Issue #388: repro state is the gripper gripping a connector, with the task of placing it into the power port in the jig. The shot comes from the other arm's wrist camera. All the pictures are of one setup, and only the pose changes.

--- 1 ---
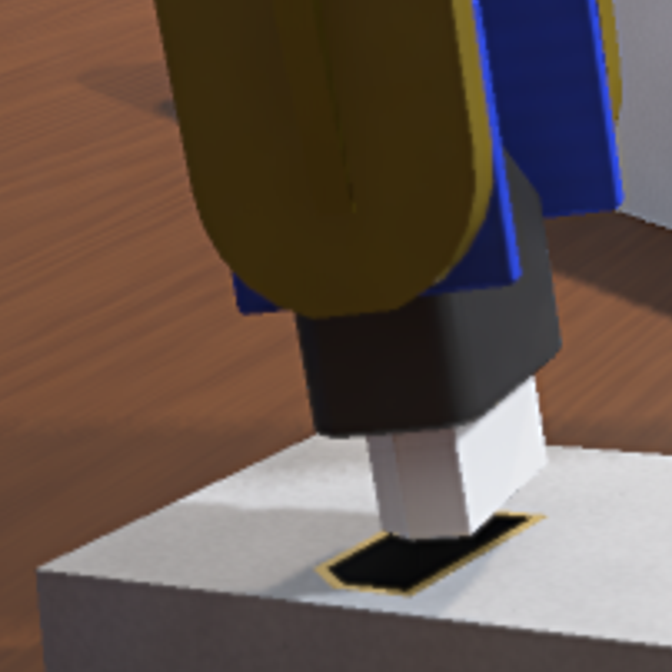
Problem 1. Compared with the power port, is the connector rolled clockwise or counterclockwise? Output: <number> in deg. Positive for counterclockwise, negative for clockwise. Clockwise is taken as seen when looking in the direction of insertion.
10.5
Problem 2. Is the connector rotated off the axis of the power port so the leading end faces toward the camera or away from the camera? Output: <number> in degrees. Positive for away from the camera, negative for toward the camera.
-2.3
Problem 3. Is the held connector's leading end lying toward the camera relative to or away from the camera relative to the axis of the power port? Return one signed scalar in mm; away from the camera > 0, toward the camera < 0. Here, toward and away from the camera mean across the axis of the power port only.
2
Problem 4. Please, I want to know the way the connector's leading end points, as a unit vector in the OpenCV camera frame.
[0.18, 0.95, 0.27]

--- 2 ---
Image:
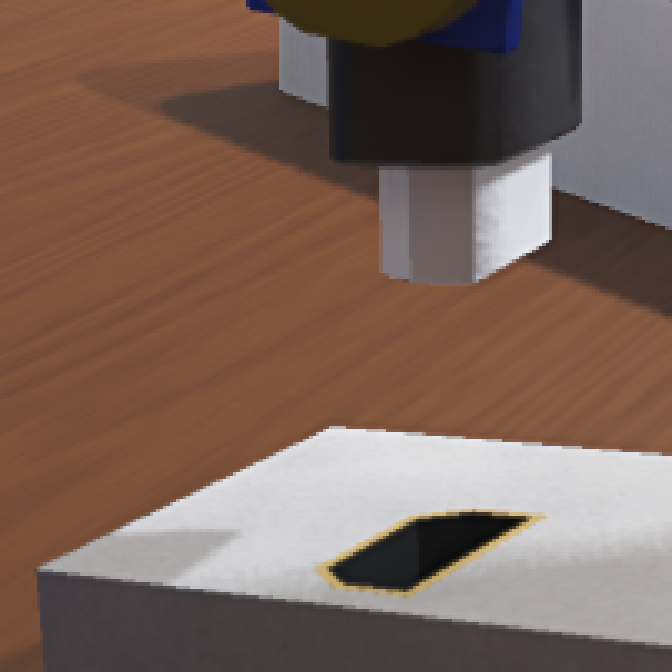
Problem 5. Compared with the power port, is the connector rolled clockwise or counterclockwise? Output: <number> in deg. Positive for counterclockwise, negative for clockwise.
10.9
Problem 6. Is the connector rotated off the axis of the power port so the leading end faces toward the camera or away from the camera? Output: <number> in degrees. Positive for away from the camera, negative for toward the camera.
-2.2
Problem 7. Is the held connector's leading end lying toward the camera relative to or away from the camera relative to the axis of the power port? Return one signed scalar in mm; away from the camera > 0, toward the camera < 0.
4
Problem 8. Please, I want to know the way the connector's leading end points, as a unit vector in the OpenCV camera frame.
[0.04, 0.96, 0.28]

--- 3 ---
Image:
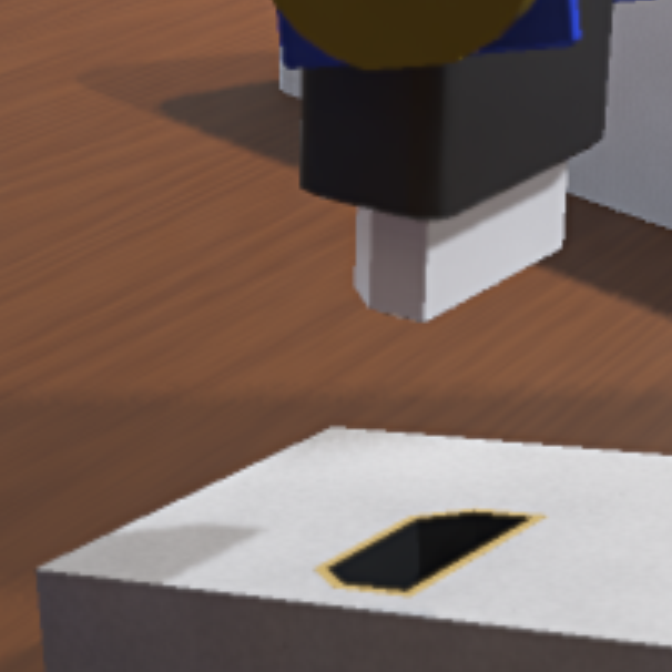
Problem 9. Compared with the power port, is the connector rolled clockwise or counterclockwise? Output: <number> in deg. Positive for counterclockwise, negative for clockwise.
-3.8
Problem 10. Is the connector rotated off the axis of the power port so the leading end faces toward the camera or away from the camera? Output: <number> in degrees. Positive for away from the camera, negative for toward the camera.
9.0
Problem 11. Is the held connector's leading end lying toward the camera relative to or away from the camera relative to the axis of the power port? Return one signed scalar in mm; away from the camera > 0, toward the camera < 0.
6
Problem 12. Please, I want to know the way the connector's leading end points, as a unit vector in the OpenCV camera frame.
[-0.01, 0.88, 0.47]

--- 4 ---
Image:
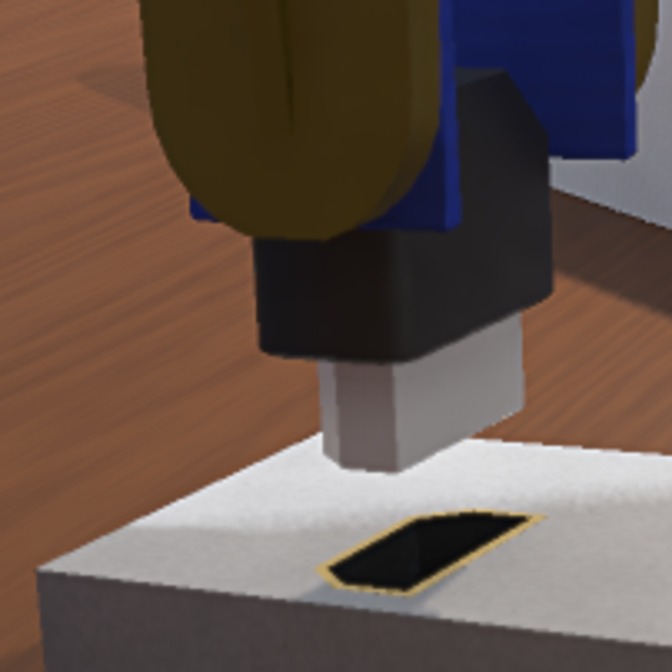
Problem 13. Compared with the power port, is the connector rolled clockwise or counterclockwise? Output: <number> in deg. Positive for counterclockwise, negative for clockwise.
0.0
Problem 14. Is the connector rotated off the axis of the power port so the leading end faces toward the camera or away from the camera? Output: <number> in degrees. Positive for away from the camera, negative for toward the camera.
0.0
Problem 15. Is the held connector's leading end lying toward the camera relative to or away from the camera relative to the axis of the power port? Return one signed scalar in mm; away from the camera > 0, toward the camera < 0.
0
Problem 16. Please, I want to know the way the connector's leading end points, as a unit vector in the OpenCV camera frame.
[0.07, 0.95, 0.32]

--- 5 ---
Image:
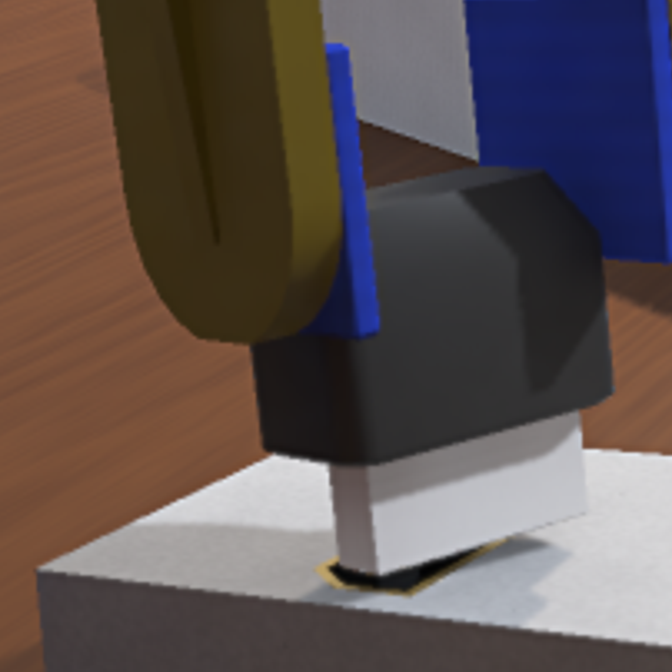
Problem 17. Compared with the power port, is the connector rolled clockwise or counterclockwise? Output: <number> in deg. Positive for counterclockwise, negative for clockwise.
-23.3
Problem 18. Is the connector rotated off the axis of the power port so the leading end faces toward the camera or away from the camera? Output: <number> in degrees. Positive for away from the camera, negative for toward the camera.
-2.5
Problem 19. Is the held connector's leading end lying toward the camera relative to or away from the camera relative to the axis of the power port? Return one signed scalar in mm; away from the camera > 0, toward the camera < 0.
-4
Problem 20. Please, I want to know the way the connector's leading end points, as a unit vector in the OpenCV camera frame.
[0.12, 0.95, 0.27]
